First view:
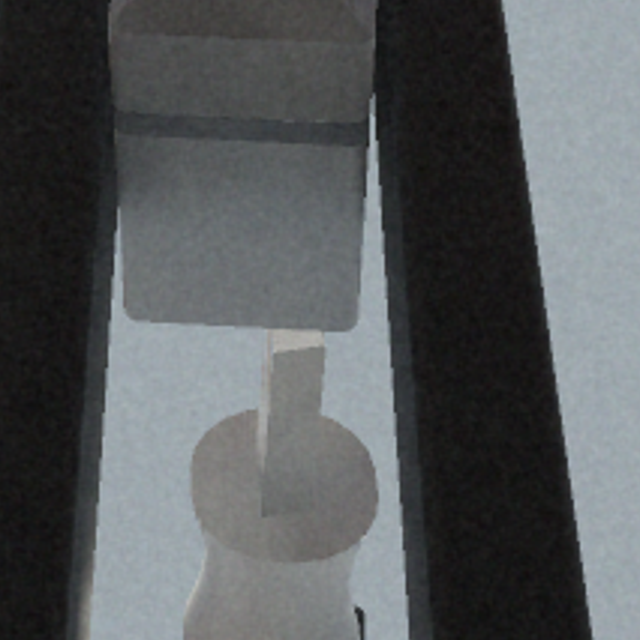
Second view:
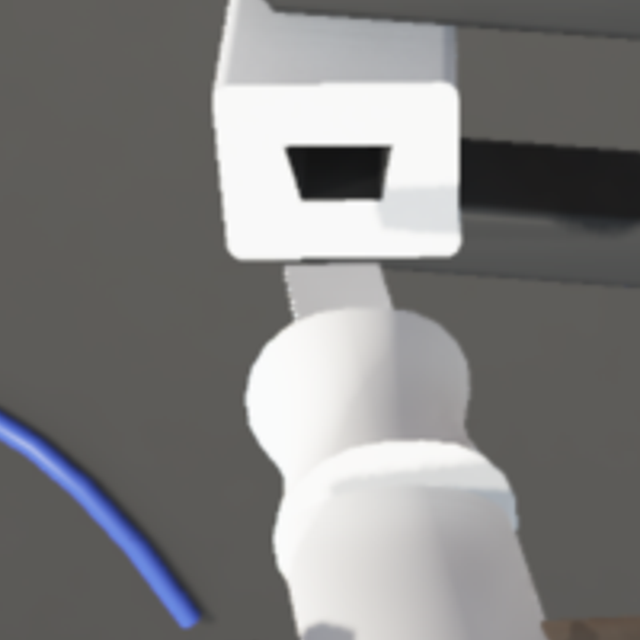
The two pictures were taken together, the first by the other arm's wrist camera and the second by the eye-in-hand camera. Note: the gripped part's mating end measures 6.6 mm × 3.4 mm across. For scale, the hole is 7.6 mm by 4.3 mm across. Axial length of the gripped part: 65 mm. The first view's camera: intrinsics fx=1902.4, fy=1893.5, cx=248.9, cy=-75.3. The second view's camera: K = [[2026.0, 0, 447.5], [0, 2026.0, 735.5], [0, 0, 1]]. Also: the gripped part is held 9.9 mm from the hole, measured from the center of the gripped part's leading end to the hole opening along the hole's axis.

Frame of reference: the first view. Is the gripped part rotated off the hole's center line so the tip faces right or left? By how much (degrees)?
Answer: right, 2°
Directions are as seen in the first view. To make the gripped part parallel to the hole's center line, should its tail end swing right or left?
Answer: right
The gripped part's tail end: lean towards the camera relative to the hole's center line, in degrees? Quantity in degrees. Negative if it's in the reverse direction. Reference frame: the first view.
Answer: +10
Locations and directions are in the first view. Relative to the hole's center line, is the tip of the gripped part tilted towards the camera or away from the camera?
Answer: away
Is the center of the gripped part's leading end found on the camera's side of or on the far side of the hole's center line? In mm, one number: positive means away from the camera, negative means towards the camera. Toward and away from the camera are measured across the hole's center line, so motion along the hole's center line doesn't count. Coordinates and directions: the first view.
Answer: 0
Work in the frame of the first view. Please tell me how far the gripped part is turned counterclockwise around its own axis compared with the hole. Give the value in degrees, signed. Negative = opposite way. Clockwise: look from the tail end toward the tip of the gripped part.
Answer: -6
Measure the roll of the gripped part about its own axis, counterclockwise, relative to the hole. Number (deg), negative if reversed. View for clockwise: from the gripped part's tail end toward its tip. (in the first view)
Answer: -6
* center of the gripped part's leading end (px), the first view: [296, 319]
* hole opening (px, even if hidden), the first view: [249, 217]
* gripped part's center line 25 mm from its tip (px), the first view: [274, 595]
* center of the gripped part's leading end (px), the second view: [329, 285]
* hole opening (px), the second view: [339, 173]
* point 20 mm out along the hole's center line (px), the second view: [328, 329]
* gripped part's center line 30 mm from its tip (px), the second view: [399, 542]
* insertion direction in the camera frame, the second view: [0.00, -0.70, 0.71]
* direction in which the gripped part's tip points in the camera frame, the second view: [-0.18, -0.66, 0.73]
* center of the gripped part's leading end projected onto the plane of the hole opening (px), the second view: [335, 211]
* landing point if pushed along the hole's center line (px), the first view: [299, 214]
